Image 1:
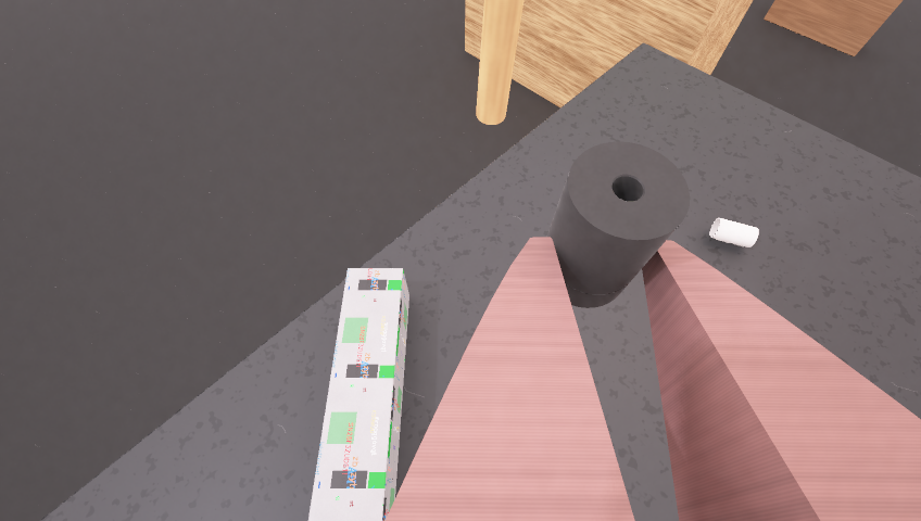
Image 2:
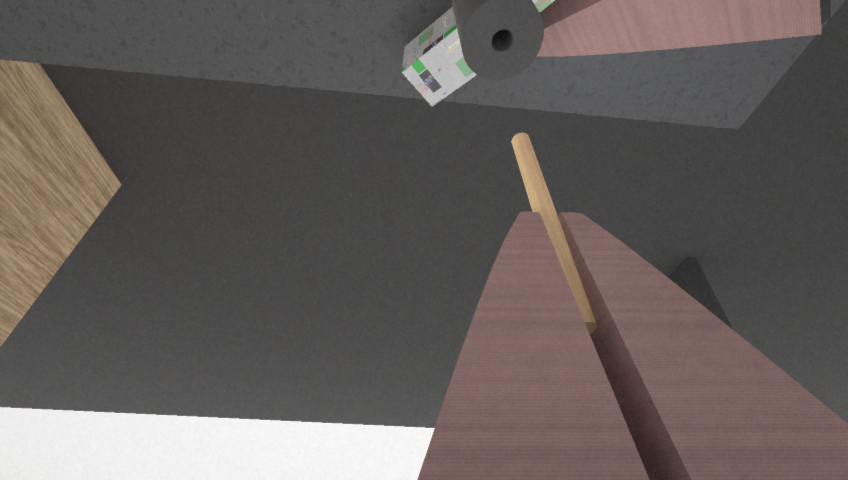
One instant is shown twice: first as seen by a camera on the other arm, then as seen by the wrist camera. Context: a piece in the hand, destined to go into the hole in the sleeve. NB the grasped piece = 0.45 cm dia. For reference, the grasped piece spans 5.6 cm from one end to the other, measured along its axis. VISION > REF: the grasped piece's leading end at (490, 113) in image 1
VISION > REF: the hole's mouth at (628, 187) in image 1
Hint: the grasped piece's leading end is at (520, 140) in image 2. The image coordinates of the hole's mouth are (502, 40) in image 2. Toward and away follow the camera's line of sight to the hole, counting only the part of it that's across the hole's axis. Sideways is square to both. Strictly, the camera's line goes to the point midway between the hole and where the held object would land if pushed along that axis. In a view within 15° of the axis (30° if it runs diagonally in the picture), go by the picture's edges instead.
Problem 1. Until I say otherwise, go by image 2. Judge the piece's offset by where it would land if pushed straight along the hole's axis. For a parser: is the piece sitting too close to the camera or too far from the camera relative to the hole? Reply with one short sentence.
It is too far from the camera.
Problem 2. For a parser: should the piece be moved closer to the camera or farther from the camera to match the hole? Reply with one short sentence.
It should be moved closer to the camera.
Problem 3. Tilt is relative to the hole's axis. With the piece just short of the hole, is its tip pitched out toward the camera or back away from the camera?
Back away from the camera
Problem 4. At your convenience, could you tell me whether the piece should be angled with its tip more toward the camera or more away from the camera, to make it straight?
Toward
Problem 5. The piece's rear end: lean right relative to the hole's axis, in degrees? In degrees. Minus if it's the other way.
0
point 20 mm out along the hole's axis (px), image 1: (688, 82)
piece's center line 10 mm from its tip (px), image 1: (497, 56)
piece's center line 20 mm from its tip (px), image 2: (536, 189)
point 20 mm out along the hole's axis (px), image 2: (519, 82)
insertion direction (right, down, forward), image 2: [-0.03, -0.75, 0.67]
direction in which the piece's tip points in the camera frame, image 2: [-0.02, -0.73, 0.69]
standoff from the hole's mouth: 7 mm
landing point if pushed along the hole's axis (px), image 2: (515, 125)
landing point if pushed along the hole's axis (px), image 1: (488, 145)
